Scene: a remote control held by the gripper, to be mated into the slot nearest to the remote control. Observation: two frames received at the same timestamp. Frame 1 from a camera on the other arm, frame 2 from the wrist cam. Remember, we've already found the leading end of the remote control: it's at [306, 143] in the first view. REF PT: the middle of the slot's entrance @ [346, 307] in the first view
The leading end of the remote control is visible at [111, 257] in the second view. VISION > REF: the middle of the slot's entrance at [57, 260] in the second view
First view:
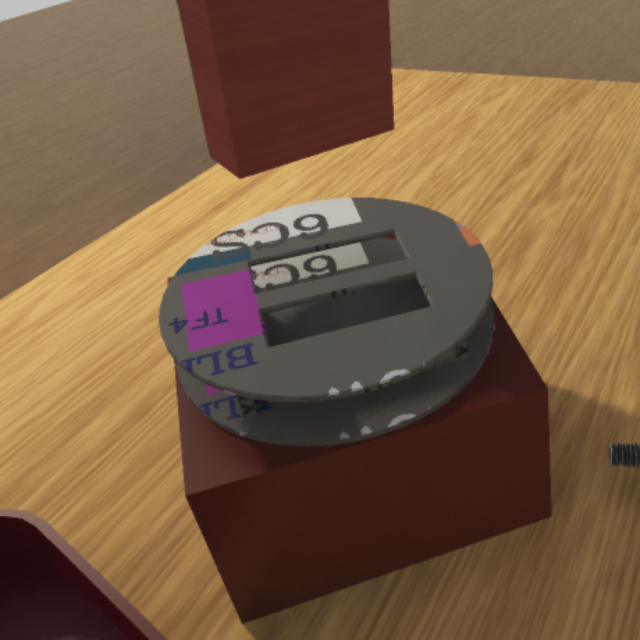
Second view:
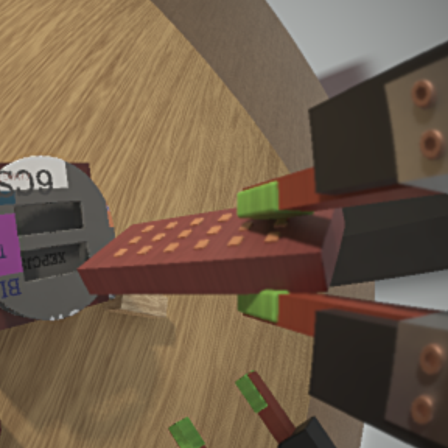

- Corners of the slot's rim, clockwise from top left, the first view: [260, 309], [415, 272], [431, 304], [268, 345]
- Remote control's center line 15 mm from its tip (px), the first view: [298, 75]
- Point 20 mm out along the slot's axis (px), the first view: [333, 243]
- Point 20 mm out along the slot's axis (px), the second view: [78, 258]
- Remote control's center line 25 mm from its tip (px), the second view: [156, 253]
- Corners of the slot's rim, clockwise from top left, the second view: [20, 251], [87, 241], [91, 268], [25, 281]
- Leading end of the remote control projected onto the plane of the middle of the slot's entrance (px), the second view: [56, 262]
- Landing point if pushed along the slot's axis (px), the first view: [341, 309]
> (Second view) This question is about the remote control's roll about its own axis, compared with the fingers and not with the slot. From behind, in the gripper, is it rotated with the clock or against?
against
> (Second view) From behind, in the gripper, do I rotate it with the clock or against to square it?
with
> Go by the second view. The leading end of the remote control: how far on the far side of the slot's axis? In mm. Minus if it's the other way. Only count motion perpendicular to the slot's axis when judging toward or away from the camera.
-1
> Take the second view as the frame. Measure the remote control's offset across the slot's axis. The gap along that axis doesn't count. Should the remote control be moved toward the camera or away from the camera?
away from the camera
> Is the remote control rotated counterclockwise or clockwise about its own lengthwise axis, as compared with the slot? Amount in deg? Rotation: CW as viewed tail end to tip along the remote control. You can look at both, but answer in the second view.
23 degrees counterclockwise
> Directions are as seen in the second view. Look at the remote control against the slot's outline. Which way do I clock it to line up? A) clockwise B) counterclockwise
A
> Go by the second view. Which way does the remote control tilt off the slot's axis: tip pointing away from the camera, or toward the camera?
Toward
